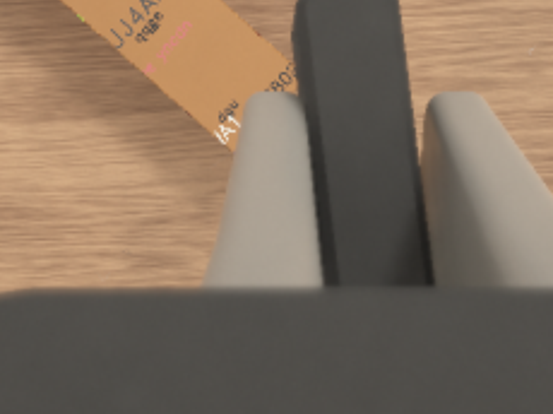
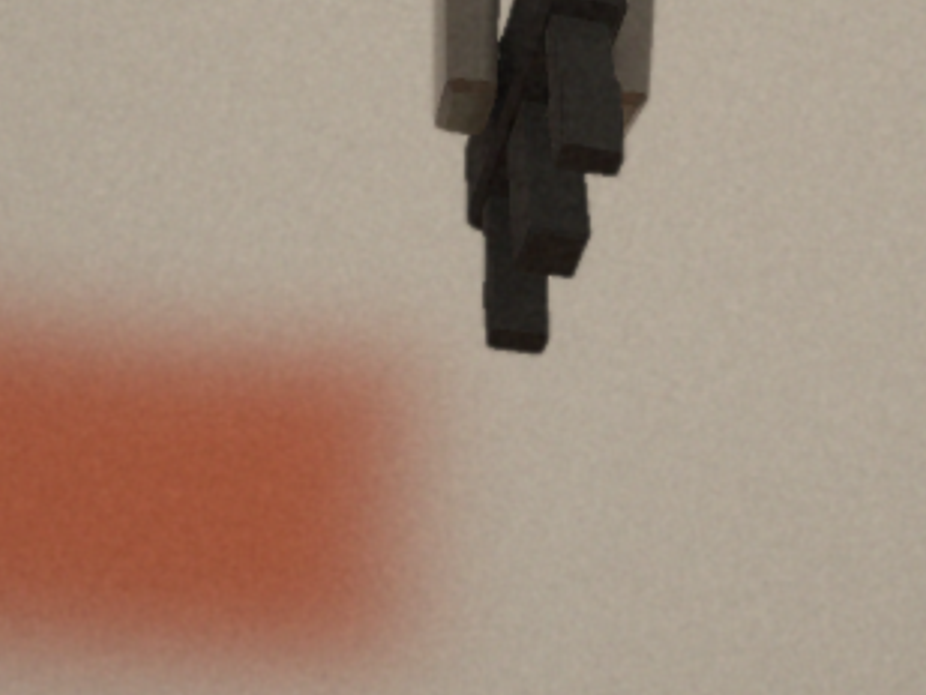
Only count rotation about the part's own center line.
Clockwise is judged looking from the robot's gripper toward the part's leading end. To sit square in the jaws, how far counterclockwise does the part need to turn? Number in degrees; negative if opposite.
-7
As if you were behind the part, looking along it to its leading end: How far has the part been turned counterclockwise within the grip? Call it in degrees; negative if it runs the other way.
7
